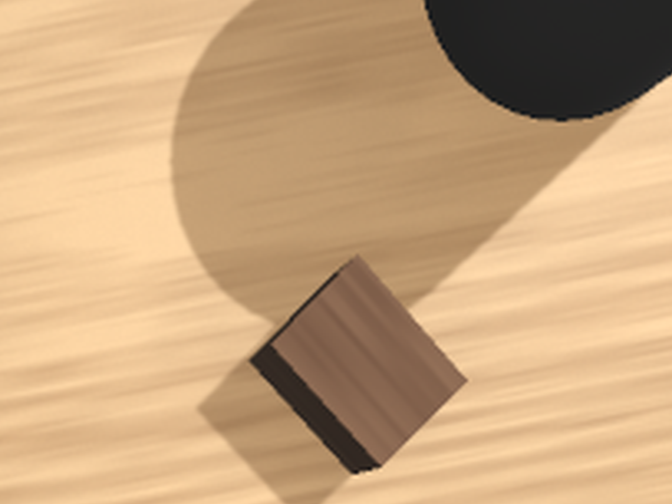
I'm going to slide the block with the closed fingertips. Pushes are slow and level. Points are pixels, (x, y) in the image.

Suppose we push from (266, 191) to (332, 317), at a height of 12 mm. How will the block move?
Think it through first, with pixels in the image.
In the image, it goes mostly down.
The center of mass is at (354, 370). Projected to the push's height, it's at (359, 368).
The push's line passes through the center of mass.
Pushing down, through the center of mass, slides it with almost no turn.
Answer: It slides along with almost no turn.
